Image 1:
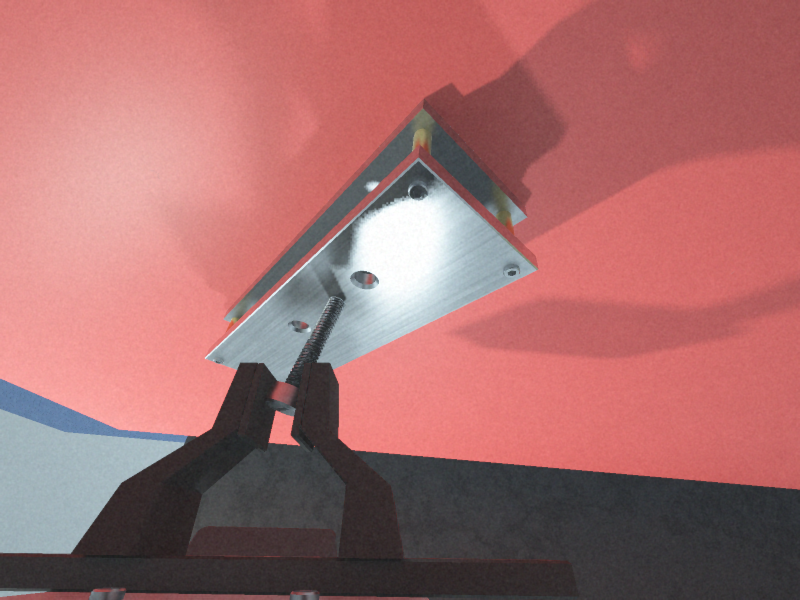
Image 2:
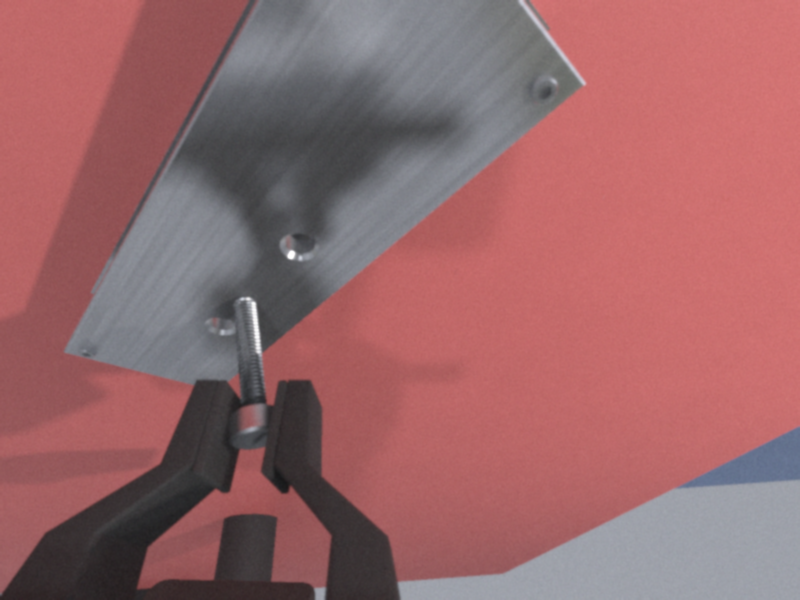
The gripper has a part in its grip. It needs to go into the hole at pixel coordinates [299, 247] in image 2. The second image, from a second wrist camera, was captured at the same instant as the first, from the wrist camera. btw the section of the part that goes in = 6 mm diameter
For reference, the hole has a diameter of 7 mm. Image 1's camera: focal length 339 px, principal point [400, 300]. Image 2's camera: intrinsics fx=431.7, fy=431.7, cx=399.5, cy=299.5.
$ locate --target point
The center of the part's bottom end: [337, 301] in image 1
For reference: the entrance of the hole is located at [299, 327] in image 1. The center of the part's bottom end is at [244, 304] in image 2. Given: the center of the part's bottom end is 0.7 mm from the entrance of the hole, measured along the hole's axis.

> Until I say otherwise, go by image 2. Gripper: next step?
Swing the part's tail end 12° left and 5° farther from the camera, pivoting on its tip. Move the part 11.2 mm right and 25.2 mm closer to the camera. Then guide it straight in.
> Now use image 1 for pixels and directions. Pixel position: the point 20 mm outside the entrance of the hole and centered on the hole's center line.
[285, 373]
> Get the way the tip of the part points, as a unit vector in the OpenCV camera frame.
[0.30, -0.77, 0.56]
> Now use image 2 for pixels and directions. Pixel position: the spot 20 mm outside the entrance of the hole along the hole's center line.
[292, 315]
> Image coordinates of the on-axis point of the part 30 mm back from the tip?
[254, 402]
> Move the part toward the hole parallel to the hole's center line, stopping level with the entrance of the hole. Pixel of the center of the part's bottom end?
[245, 301]
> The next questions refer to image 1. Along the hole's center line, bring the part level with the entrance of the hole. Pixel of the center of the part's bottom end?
[338, 299]
